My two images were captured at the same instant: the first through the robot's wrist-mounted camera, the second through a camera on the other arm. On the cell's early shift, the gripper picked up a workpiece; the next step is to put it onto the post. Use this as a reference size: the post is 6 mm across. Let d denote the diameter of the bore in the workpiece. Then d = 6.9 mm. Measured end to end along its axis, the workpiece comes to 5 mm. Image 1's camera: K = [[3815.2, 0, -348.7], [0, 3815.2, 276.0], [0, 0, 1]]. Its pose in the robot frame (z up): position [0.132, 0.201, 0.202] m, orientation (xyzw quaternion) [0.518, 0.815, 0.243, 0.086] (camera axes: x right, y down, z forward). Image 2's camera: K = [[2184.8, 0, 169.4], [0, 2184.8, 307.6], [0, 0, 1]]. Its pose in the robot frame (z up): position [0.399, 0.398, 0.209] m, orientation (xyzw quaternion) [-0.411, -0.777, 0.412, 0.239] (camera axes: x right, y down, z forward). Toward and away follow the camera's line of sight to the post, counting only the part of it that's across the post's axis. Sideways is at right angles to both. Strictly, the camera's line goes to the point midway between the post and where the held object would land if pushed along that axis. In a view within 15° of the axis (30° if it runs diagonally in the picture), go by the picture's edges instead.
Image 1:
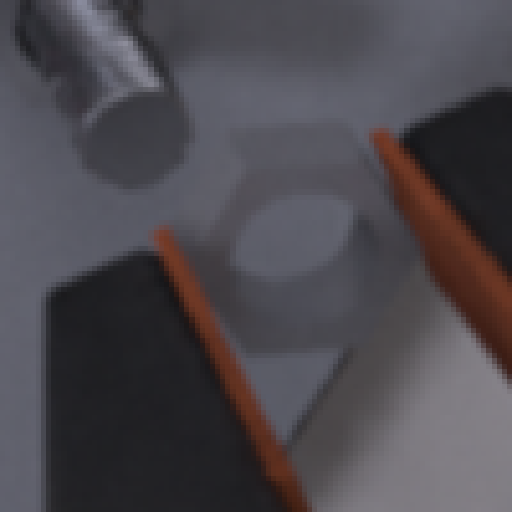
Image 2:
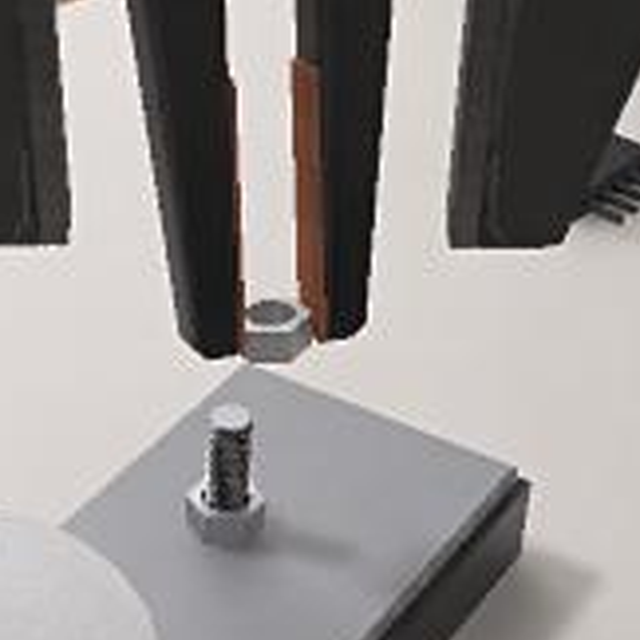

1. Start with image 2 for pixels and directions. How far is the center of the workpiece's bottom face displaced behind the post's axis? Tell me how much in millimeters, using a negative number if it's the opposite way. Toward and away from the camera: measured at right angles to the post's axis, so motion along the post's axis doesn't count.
1
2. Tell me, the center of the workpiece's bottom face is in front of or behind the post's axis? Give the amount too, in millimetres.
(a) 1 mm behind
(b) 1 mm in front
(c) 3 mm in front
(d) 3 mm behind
a
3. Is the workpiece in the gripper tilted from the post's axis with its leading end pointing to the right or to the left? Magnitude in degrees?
4 degrees right
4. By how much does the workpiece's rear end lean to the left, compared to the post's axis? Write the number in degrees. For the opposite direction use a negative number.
4
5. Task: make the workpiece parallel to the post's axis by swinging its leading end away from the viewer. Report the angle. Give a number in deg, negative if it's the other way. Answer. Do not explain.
4
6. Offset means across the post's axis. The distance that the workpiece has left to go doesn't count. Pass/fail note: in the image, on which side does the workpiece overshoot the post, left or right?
Right
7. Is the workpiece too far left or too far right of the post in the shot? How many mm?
Right, 5 mm
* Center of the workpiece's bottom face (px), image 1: (283, 214)
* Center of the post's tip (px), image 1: (136, 139)
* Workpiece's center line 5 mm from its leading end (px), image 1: (304, 259)
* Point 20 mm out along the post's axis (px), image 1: (234, 339)
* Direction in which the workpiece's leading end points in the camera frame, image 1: [-0.05, -0.44, 0.90]
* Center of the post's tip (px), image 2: (231, 416)
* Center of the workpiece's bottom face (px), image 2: (269, 346)
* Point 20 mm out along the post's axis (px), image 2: (238, 292)
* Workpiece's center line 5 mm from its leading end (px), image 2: (269, 313)
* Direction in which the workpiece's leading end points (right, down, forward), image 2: [0.03, 0.87, 0.49]
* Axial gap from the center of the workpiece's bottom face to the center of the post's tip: 11 mm
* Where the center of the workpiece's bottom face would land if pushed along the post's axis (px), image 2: (265, 413)
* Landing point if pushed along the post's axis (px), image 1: (227, 110)
